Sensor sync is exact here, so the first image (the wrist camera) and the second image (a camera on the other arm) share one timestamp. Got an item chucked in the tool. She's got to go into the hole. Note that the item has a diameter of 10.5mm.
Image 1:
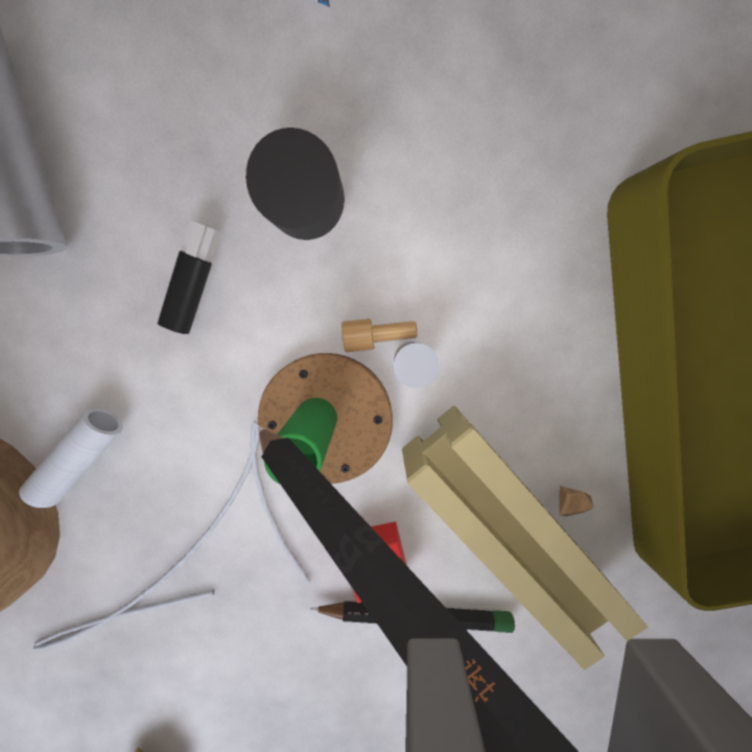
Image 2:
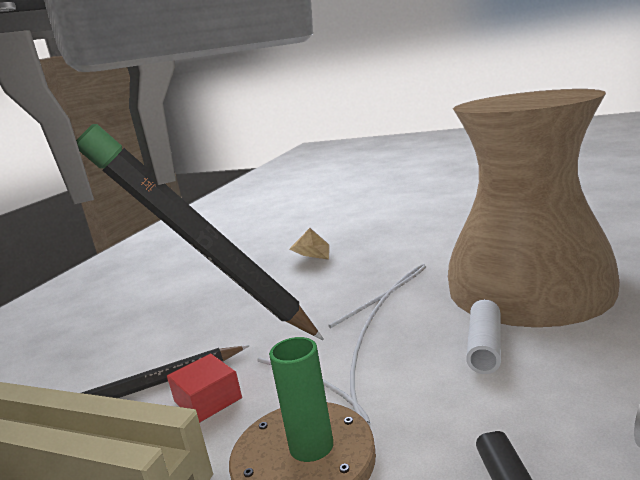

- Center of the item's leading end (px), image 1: (259, 428)
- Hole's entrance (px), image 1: (292, 461)
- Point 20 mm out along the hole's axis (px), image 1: (277, 489)
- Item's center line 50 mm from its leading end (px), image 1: (326, 512)
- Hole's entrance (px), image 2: (292, 349)
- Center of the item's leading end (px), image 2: (322, 339)
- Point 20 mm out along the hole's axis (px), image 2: (285, 308)
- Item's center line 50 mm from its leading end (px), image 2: (235, 264)
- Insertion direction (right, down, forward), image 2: [0.14, 0.93, 0.33]
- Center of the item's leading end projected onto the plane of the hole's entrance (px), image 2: (326, 357)
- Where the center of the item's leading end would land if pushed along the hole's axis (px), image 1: (266, 420)
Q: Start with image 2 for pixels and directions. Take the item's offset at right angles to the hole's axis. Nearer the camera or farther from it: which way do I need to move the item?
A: Farther from it.
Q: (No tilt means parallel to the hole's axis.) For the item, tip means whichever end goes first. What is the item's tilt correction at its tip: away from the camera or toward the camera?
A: The tip needs 6.3° toward the camera.
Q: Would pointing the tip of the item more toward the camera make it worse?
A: No
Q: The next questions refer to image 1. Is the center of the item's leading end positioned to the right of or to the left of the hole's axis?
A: Left
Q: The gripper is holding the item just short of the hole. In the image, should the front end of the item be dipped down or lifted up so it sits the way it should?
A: down
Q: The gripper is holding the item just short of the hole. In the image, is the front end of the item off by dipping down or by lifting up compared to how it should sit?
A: up
